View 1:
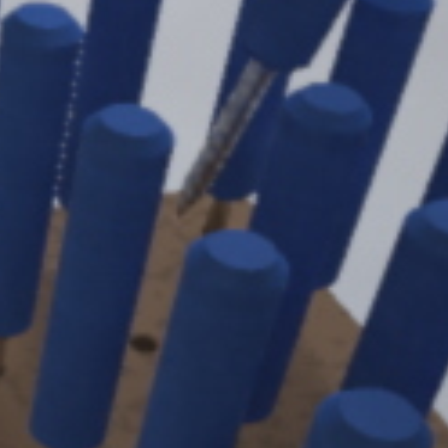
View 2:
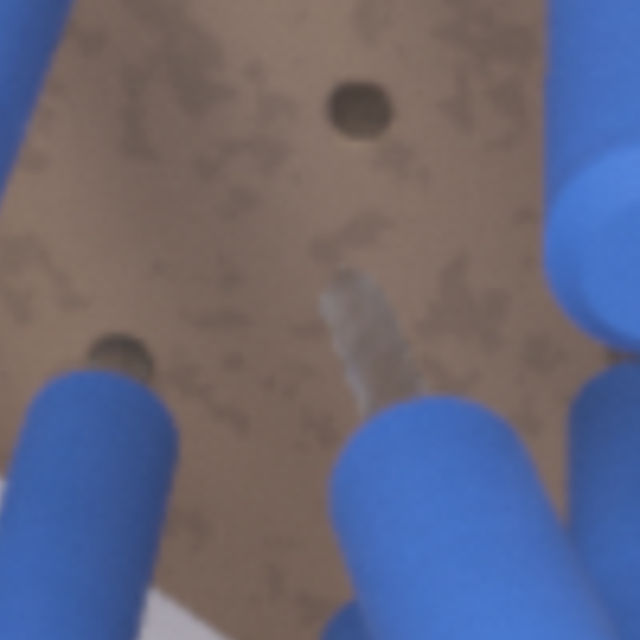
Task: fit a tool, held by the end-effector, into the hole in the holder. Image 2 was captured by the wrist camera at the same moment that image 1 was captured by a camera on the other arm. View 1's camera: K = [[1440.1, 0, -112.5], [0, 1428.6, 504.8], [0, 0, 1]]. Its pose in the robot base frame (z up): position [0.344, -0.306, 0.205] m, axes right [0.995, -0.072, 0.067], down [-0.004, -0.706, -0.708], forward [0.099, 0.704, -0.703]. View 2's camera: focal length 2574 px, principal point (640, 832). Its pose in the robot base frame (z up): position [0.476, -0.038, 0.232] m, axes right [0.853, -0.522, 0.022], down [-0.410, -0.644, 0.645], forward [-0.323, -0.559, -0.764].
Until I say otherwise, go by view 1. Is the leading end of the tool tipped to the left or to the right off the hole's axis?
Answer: Left
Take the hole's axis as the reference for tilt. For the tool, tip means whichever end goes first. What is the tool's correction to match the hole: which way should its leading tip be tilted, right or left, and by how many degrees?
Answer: Right, 14 degrees
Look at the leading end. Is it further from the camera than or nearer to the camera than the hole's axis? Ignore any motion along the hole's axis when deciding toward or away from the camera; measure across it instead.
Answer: Further
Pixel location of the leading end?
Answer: (177, 217)
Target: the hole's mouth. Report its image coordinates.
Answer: (143, 343)
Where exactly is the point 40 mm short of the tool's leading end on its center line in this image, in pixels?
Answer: (295, 11)
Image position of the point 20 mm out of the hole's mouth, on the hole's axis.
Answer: (165, 252)
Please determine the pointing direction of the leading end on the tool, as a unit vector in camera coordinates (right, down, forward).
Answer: [-0.30, 0.65, 0.70]
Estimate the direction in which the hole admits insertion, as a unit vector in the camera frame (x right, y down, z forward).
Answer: [-0.07, 0.71, 0.70]
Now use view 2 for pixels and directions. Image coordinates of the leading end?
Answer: (338, 265)
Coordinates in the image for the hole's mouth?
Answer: (360, 114)
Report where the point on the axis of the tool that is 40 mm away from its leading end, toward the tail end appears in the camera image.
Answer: (452, 542)
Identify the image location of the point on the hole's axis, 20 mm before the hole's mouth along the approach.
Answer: (343, 236)
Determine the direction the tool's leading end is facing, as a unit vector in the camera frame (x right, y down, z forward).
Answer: [-0.25, -0.57, 0.78]
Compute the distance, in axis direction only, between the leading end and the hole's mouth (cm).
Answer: 2.66 cm
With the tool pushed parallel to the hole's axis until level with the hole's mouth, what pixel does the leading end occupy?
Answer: (362, 100)
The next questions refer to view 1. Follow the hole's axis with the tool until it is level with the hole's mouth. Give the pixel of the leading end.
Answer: (147, 340)
